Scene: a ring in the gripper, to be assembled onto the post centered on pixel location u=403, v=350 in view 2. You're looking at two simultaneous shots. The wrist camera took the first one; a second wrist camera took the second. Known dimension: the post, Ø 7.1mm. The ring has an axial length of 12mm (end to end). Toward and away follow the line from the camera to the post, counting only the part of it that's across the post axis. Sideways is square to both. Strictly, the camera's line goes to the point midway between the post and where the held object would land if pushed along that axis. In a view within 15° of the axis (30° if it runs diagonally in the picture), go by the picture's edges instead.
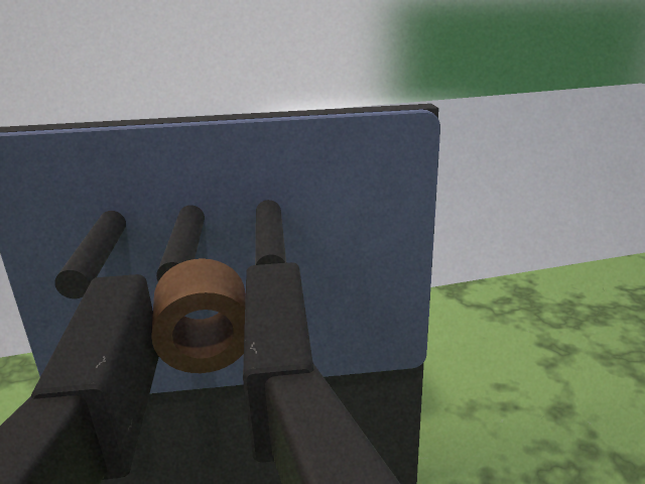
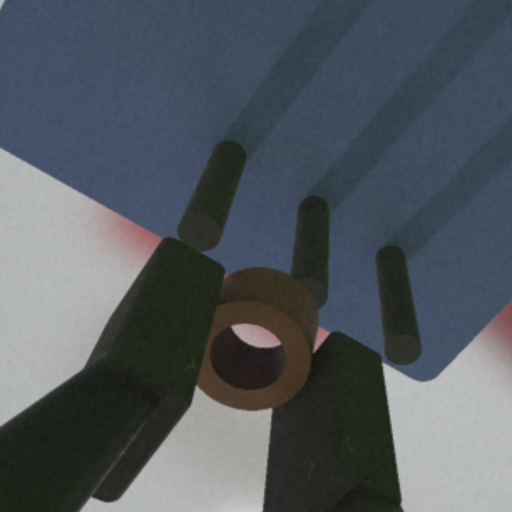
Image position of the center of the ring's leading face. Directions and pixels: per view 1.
(200, 297)

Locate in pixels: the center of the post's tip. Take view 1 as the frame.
(72, 284)

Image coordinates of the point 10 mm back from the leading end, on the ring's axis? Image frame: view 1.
(202, 326)

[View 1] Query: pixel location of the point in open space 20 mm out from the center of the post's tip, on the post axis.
(37, 337)

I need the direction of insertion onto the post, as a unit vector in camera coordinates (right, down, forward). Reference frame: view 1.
[-0.11, -0.42, 0.90]

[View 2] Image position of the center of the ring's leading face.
(263, 317)

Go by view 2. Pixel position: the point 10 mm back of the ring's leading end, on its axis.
(251, 349)

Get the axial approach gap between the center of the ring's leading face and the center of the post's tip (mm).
11.9 mm

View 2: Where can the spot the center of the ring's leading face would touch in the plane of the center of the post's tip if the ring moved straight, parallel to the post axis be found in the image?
(269, 279)

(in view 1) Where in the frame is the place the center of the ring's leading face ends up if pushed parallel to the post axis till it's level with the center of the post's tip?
(205, 269)

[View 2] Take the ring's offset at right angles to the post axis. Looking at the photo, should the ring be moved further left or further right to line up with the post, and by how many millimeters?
Further right, 24.0 mm

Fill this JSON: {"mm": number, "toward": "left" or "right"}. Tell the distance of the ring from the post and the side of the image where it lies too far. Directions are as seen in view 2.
{"mm": 24.0, "toward": "left"}

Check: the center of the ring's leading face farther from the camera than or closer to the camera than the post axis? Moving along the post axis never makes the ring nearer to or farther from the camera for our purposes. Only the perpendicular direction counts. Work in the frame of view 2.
Closer

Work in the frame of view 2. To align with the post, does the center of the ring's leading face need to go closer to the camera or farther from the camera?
Farther

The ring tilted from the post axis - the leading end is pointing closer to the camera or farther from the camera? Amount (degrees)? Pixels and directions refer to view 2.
Farther, 7 degrees

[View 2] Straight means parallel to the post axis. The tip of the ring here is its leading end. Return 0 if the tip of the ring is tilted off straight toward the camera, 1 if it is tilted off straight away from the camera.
1

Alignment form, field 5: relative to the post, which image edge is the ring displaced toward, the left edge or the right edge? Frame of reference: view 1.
Right edge

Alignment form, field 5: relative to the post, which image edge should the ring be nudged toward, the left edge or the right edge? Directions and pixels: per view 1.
Left edge

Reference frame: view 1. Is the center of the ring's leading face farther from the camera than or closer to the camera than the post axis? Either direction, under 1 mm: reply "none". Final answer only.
Closer

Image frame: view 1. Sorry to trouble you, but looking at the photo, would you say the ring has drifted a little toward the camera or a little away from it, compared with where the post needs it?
toward
